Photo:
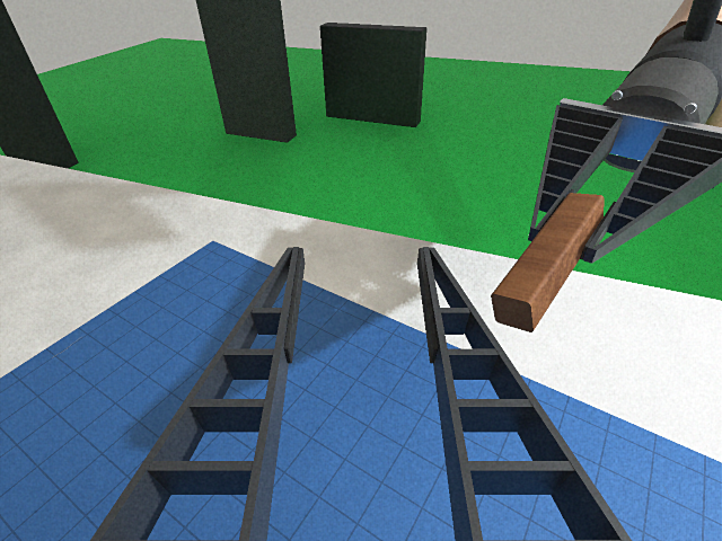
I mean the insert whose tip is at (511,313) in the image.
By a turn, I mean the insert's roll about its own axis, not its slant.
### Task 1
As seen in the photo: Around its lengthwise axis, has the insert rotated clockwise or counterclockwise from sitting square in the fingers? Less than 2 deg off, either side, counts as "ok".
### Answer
Counterclockwise
